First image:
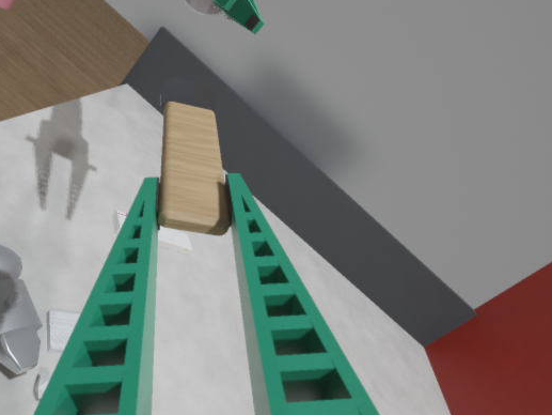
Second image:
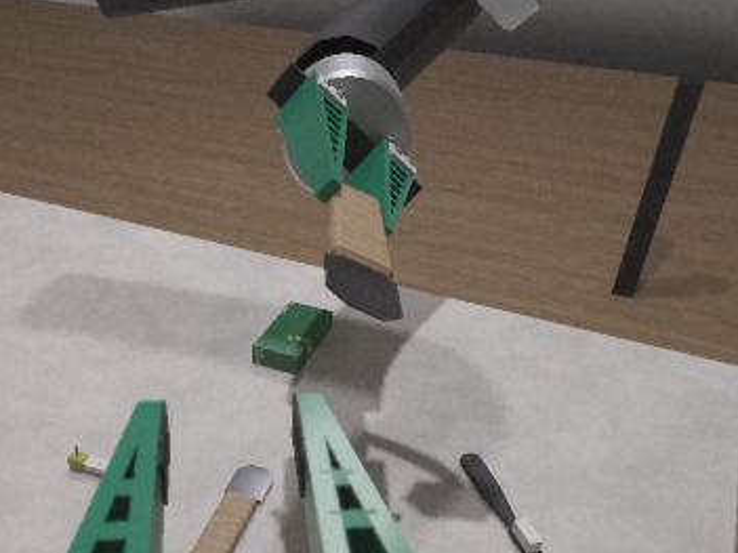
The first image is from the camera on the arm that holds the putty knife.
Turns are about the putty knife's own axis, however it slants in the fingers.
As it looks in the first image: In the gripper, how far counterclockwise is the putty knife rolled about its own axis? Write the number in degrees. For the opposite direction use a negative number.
-17
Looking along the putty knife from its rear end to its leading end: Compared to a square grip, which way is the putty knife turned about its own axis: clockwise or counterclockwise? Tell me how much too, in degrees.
Clockwise, 17°
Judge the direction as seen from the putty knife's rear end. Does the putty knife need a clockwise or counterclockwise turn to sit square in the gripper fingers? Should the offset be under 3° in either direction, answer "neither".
Counterclockwise
